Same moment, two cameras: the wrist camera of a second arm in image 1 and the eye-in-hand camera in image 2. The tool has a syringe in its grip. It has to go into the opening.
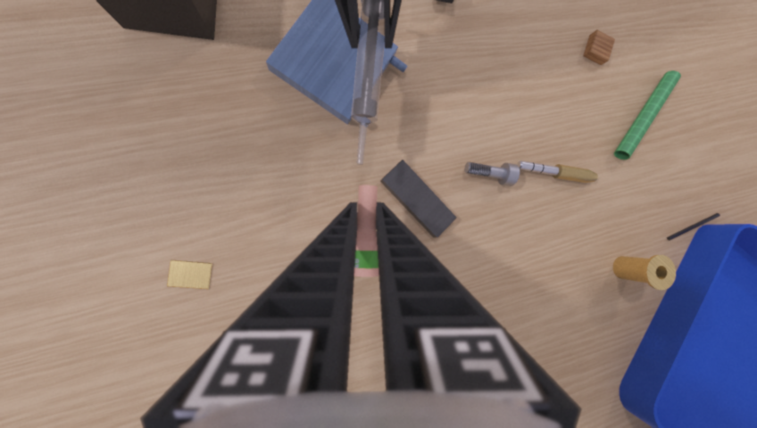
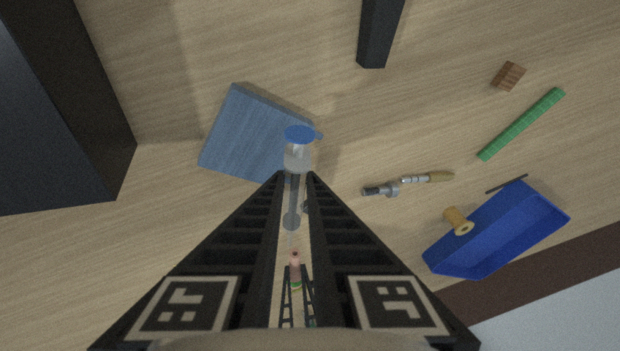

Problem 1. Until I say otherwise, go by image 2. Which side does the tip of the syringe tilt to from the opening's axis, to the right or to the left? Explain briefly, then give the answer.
Tip at (289, 245)
50 mm back along its center line: (293, 201)
If it were straight, that would be at (288, 201)
The difference has a component of 4.3 px to the right
At about 1.53 px/mm, that's 4.3 / 1.53 = 2.8 mm
Its tail end leans asin(2.8 / 50) = 3° that way, so its tip points to the left
Answer: Left
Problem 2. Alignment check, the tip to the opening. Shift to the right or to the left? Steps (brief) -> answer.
Tip at (289, 245), opening at (295, 253)
Gap along the axis ≈ 11.4 mm
Pushed straight in, it lands at (289, 253)
Its miss has a component of 5.9 px to the left
Scale that way ≈ 1.24 px/mm
Offset = 5.9 / 1.24 = 4.8 mm
Answer: Right
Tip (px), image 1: (359, 164)
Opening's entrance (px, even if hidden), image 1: (368, 186)
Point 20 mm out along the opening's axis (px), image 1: (369, 148)
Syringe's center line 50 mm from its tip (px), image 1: (368, 69)
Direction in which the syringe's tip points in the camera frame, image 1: [-0.09, 1.00, -0.03]
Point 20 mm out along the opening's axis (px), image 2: (295, 238)
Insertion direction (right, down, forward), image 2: [-0.05, 0.75, 0.66]
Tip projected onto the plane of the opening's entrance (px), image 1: (358, 186)
